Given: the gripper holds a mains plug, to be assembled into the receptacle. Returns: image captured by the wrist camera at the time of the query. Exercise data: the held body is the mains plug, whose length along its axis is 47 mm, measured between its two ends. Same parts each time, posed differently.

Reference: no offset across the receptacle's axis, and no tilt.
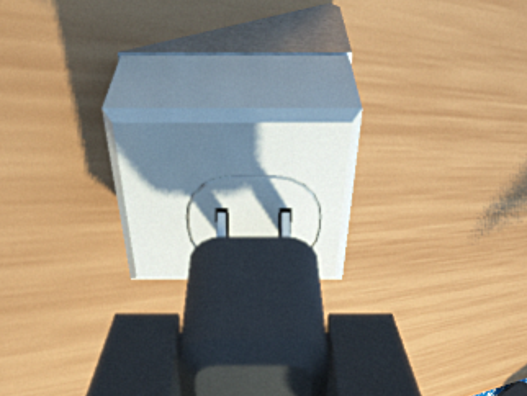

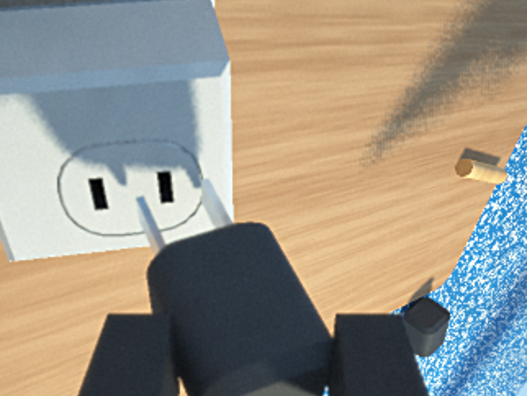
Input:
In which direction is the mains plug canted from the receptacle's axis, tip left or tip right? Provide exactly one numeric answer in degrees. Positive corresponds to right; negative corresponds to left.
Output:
-13.7

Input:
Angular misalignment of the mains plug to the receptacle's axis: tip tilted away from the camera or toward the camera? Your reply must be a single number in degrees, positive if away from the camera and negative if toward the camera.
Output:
-8.3

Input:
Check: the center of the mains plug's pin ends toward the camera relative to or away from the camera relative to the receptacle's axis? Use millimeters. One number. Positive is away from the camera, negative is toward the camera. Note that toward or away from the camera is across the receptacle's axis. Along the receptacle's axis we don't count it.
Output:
-0.2

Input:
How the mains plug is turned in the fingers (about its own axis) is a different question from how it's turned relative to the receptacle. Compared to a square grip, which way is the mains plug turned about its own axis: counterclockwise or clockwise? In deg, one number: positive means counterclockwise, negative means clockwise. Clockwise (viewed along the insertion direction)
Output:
-3.2
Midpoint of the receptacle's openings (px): [132, 190]
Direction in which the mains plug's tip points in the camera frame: [-0.40, -0.79, 0.46]
